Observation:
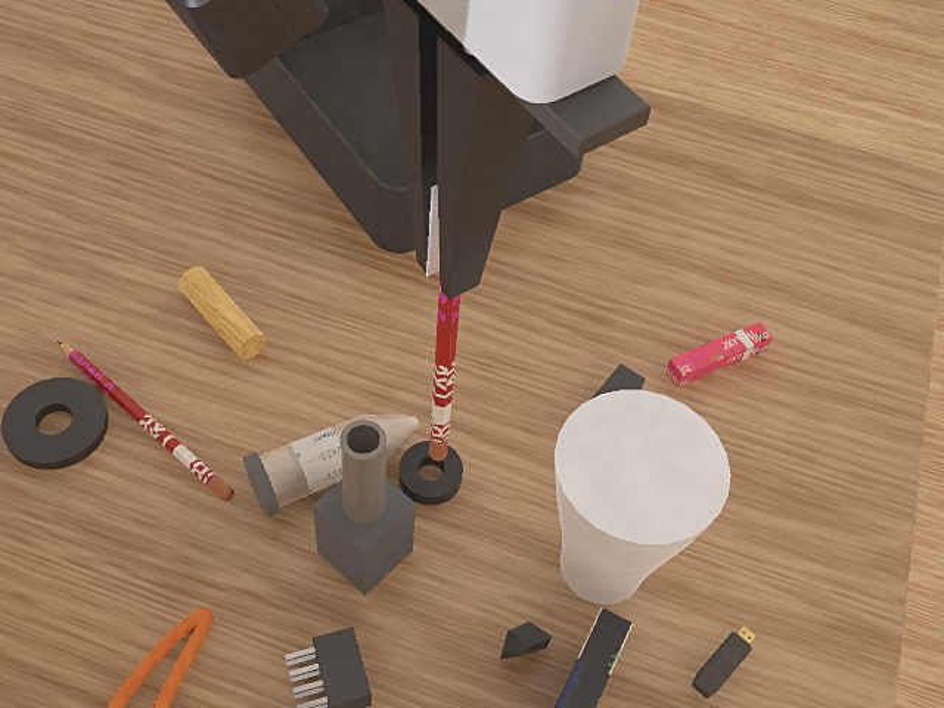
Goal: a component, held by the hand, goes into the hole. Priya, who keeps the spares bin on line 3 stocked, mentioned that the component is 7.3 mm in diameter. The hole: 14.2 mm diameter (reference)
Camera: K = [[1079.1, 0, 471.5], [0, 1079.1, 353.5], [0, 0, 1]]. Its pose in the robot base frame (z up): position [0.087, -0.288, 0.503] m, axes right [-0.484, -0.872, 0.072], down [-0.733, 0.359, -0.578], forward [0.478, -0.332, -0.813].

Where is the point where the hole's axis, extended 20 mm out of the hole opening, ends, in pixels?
(362, 413)

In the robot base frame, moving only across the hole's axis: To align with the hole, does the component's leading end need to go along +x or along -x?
+x

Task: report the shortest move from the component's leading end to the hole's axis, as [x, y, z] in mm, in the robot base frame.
[26.0, 21.3, 0.0]

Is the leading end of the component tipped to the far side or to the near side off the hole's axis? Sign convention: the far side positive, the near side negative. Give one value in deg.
0

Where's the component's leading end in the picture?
(438, 454)

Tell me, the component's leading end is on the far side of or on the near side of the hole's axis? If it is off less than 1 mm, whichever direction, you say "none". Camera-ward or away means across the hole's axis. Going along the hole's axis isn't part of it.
near side

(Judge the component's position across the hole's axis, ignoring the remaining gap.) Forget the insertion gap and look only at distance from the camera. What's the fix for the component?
Move it away from the camera.

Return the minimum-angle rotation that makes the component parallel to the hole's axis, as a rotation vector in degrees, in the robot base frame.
[0, 0, 0]

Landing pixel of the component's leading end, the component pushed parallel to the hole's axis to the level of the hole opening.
(436, 467)

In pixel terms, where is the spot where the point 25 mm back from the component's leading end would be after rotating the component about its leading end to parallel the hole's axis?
(441, 421)

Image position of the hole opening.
(363, 439)

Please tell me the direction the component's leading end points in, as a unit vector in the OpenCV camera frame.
[-0.06, 0.58, 0.81]

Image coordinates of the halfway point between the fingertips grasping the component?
(447, 276)

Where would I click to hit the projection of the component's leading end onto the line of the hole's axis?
(363, 425)

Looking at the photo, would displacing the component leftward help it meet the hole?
Yes

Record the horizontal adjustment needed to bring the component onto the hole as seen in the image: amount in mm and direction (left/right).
31.2 mm left

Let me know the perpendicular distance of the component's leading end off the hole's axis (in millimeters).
33.6

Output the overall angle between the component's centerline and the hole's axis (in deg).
1
